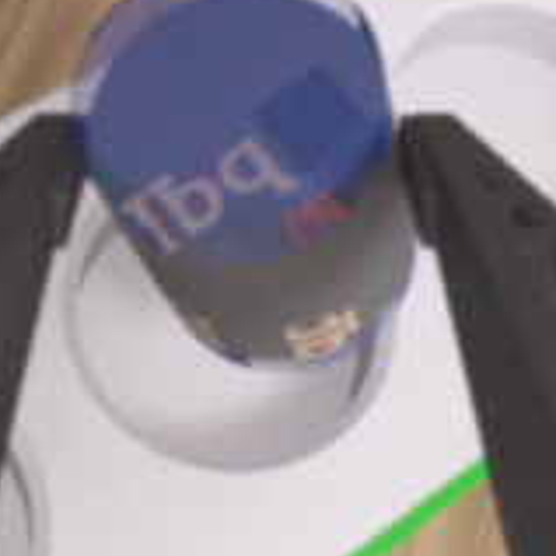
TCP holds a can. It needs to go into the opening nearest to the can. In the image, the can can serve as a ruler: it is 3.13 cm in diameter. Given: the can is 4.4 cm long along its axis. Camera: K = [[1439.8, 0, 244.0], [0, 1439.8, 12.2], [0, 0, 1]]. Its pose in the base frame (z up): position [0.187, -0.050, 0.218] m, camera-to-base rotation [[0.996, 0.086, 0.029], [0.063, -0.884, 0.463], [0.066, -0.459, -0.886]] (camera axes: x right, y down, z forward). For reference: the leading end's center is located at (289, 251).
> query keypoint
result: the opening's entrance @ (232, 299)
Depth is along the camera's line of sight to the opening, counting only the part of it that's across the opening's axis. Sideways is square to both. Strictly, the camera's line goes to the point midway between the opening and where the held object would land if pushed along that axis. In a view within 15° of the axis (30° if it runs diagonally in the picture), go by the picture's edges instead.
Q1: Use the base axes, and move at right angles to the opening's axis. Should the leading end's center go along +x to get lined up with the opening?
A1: No
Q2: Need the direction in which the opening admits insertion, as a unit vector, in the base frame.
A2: [-0.09, -0.07, -0.99]
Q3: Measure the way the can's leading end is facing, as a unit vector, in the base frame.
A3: [0.25, -0.06, -0.97]
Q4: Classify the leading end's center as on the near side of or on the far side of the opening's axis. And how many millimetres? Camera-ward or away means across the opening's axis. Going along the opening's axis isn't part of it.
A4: Far side, 6.1 mm
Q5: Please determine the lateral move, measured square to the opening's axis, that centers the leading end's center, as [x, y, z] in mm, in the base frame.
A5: [-5.7, -4.3, 0.8]
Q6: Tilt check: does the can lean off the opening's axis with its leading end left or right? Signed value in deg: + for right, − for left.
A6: 17.8
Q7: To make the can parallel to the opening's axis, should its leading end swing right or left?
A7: Left
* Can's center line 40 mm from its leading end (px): (227, 97)
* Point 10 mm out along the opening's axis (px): (245, 270)
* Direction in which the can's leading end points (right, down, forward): [0.18, 0.52, 0.84]
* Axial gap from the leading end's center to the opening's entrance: 6.8 mm
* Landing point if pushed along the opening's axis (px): (279, 271)
